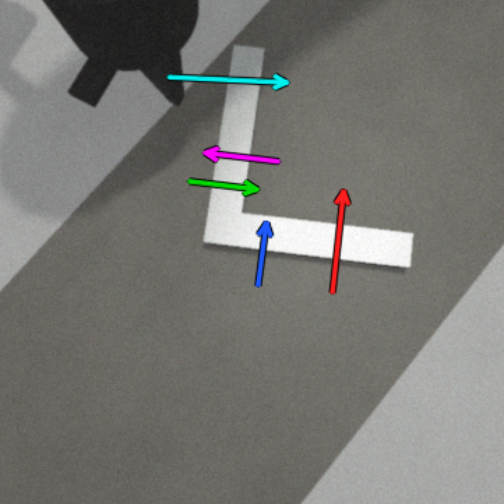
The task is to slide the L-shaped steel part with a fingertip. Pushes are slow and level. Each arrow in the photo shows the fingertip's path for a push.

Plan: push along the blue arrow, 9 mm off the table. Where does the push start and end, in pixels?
From (258, 284) to (266, 223)

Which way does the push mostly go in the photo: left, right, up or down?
up

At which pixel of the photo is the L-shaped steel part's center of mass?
(274, 187)

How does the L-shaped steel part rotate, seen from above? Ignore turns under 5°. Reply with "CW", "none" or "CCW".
none
